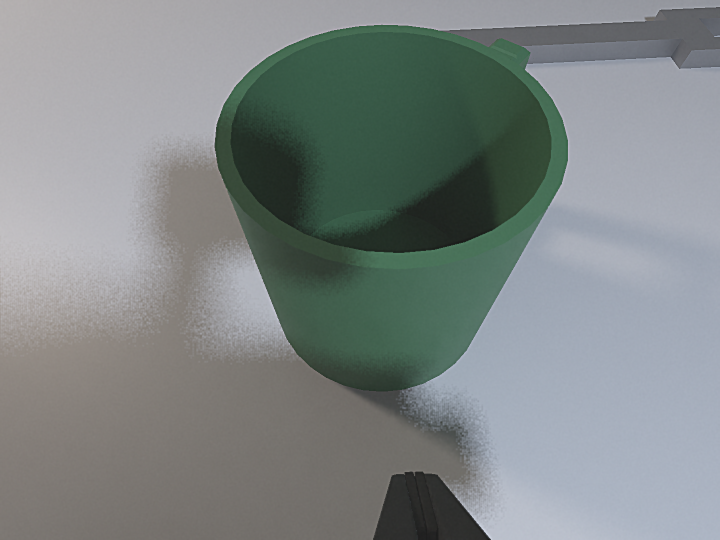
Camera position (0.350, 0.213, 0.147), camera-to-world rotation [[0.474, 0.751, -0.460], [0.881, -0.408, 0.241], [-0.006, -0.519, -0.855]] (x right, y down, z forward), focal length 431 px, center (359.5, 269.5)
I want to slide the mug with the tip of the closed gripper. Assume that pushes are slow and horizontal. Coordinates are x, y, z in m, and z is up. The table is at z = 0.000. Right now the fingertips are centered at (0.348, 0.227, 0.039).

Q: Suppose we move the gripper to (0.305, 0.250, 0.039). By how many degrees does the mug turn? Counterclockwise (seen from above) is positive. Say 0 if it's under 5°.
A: 0

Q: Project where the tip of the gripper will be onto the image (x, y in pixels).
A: (402, 296)
